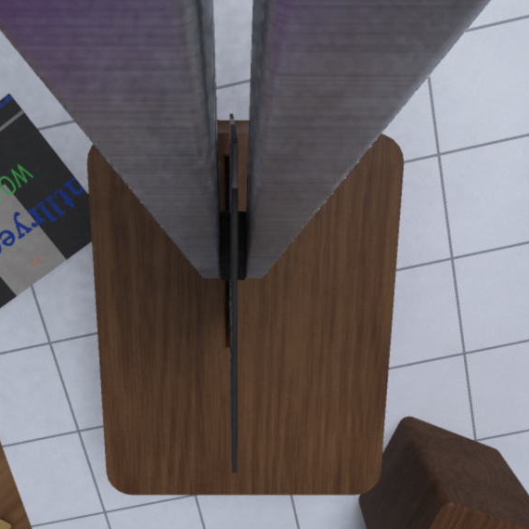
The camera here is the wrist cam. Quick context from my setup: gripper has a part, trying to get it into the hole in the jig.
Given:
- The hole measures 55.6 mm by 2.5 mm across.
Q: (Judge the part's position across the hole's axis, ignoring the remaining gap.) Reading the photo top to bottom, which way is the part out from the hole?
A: Toward the top
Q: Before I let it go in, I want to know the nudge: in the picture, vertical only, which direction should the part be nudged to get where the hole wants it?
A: Down
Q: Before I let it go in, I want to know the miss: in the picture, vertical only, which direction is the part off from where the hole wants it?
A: Up
